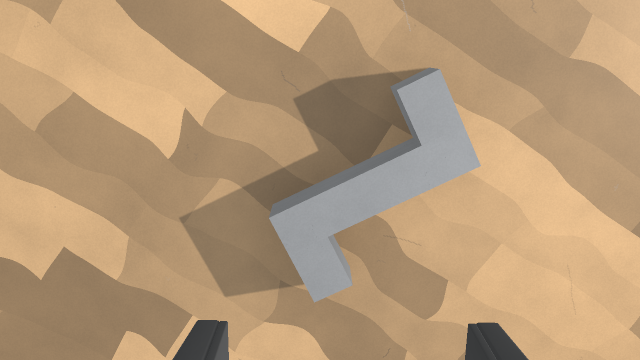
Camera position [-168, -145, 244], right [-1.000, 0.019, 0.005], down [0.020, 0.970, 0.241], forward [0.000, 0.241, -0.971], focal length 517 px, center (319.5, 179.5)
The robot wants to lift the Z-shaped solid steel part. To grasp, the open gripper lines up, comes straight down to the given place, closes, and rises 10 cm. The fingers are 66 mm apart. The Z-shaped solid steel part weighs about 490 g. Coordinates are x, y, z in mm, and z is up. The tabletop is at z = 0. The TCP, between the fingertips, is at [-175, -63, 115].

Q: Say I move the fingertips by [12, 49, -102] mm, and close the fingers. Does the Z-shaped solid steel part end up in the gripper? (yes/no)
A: no
